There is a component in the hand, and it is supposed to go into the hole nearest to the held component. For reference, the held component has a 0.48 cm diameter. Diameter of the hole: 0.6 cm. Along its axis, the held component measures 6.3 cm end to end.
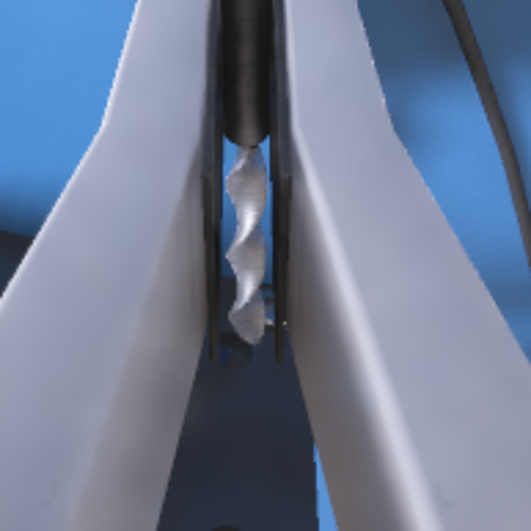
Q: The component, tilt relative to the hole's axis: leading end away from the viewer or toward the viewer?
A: Away
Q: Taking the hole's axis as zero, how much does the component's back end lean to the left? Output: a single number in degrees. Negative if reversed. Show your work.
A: Leading end at (246, 332)
50 mm back along its center line: (246, 16)
If it were straight, that would be at (387, 31)
The difference has a component of 132.4 px to the left
At about 10.3 px/mm, that's 132.4 / 10.3 = 12.9 mm
Its back end leans asin(12.9 / 50) = 15° that way, so its leading end points to the right
=> 15
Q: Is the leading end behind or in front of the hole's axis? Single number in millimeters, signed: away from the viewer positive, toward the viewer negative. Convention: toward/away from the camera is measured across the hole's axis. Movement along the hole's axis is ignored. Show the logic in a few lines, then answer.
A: Leading end at (246, 332), hole at (230, 350)
Gap along the axis ≈ 4.4 mm
Pushed straight in, it lands at (237, 351)
Its miss has a component of 1.9 px away from the viewer
Scale that way ≈ 5.81 px/mm
Offset = 1.9 / 5.81 = 0.3 mm
=> 0.3
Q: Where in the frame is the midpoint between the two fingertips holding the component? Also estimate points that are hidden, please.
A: (246, 42)
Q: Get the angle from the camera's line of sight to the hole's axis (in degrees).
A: 38
